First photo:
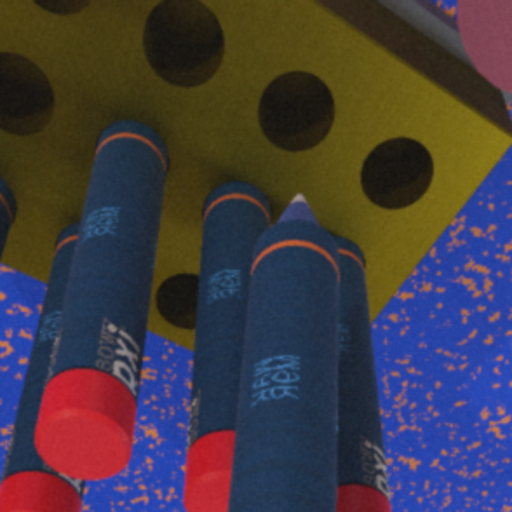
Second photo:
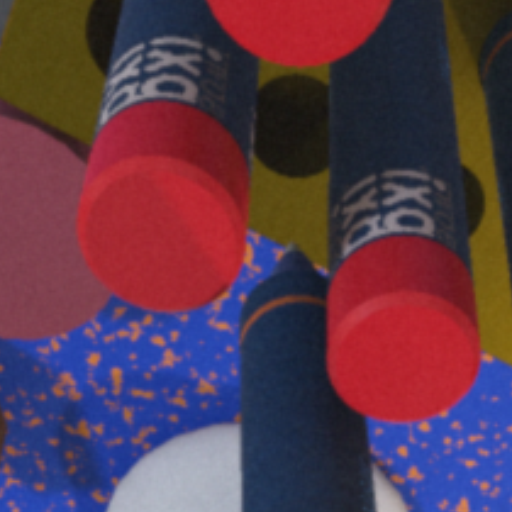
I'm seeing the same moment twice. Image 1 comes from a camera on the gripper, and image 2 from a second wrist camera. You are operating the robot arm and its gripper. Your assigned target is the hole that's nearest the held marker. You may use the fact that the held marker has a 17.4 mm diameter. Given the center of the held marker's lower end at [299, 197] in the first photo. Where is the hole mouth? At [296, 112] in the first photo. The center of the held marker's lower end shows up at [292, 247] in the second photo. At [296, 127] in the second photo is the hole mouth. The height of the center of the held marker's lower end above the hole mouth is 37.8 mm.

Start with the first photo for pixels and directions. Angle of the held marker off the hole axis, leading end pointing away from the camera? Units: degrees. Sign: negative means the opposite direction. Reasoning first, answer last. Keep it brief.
If it were straight, the held marker would be seen about 29° from end-on
It's seen about 31° from end-on
Its rear end leans 31 - 29 = 2° away from the camera, so its leading end points towards the camera
Answer: -2
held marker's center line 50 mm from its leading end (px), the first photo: [290, 354]
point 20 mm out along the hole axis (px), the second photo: [294, 188]
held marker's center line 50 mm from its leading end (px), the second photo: [304, 442]
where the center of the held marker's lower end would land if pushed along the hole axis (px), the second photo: [297, 127]
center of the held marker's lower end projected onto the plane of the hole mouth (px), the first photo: [296, 113]
